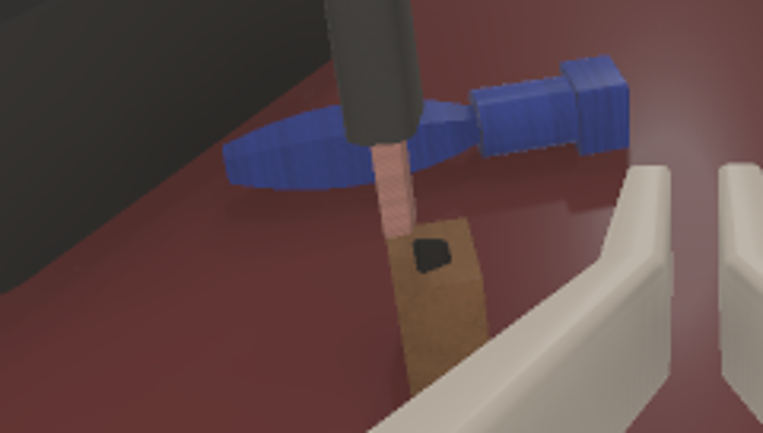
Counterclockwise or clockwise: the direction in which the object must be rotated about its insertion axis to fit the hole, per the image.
counterclockwise

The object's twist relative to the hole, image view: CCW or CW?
CW

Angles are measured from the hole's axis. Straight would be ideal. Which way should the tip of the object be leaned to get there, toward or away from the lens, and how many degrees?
Away from the lens, 8°

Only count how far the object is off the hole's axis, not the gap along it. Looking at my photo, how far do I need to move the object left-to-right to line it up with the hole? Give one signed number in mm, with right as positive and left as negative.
+4 mm
